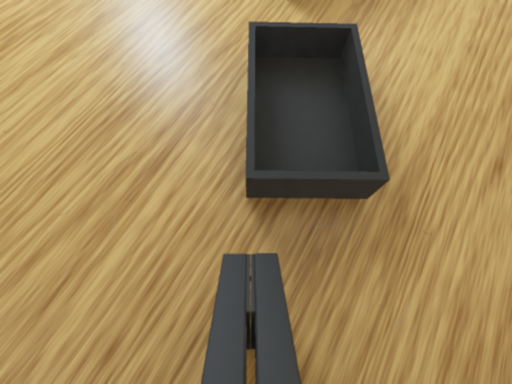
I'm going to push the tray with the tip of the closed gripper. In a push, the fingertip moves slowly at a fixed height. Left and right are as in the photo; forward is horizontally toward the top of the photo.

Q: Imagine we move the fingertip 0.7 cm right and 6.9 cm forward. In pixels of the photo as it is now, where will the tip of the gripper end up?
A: (264, 135)

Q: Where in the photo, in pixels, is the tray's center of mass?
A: (303, 109)

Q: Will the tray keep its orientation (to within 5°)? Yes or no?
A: No
